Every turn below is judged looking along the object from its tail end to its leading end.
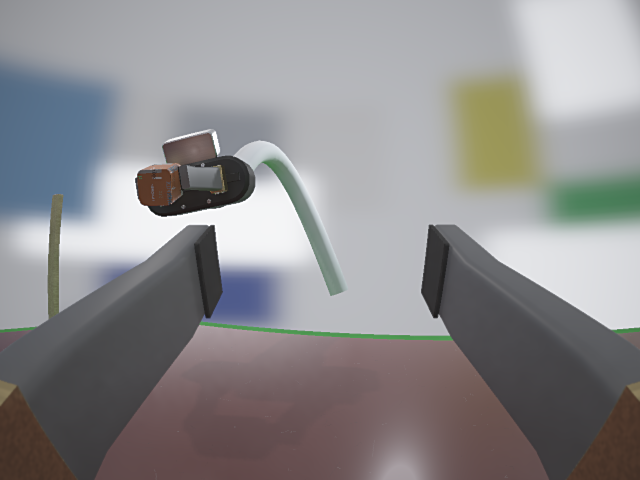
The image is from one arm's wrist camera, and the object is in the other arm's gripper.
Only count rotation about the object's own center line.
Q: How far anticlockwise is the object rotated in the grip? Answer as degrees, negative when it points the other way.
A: 11
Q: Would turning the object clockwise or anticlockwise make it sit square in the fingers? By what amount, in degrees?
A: 11° clockwise
